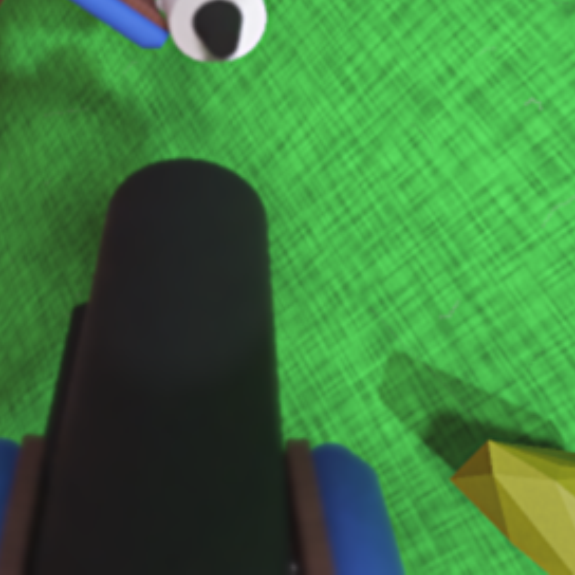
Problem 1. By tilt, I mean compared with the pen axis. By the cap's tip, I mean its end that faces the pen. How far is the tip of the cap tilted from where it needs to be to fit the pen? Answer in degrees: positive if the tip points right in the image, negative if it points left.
+7°
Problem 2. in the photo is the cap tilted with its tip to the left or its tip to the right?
right
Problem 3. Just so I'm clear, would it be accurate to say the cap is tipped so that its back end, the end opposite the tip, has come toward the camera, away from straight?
Yes
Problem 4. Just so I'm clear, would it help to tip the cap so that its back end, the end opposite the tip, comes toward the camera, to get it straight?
No
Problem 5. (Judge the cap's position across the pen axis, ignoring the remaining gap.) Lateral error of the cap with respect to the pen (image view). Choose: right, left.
Left
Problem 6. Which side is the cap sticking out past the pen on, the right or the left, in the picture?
left
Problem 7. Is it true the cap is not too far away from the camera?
No
